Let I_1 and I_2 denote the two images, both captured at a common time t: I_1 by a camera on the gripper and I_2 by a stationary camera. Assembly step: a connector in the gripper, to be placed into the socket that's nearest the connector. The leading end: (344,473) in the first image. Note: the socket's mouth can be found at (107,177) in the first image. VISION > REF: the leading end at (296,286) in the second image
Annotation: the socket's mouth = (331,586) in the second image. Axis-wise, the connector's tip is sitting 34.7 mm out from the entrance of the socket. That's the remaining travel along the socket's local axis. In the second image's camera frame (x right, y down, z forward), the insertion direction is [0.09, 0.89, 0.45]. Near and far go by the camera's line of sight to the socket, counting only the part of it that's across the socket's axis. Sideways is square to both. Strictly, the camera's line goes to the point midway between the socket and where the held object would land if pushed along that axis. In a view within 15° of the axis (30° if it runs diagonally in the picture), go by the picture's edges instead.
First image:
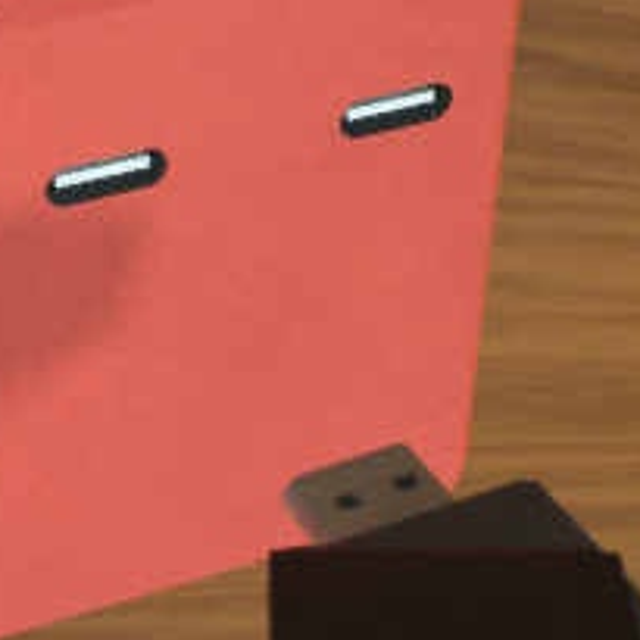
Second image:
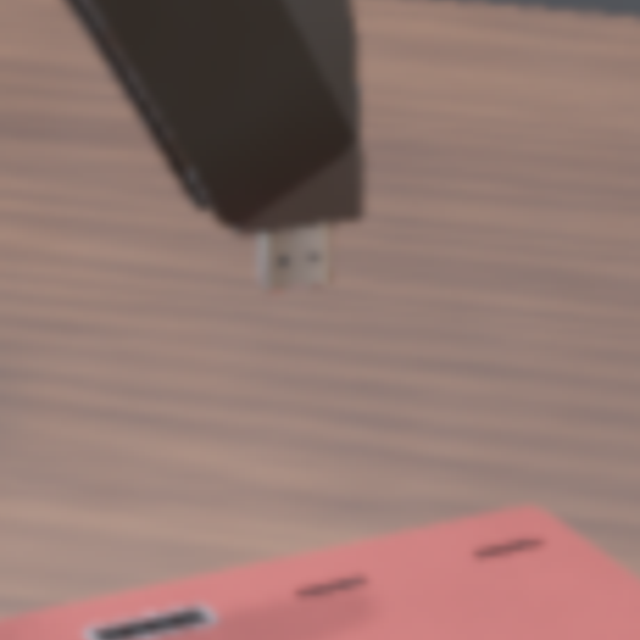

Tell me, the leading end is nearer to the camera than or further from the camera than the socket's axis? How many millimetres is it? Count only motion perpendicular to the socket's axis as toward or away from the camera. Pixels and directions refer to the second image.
further, 1.1 mm
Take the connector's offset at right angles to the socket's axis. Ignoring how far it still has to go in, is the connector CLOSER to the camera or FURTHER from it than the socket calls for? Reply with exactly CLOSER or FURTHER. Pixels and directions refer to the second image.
FURTHER
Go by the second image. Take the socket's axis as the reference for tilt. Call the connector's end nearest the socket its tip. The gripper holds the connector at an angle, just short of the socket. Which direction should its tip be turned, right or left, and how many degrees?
Right, 3 degrees
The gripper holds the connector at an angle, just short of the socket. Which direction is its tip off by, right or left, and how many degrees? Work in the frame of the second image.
Left, 3 degrees
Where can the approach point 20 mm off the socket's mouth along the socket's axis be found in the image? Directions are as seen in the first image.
(233,344)
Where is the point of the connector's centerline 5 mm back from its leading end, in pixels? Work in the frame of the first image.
(390,528)
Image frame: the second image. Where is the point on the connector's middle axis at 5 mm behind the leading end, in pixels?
(294,241)
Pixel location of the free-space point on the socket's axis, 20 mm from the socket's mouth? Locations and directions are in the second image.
(314,417)
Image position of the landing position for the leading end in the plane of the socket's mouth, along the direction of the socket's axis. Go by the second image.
(327,583)
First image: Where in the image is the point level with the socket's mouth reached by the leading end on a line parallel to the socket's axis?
(106,162)
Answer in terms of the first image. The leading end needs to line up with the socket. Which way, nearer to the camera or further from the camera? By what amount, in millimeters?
further, 1.1 mm
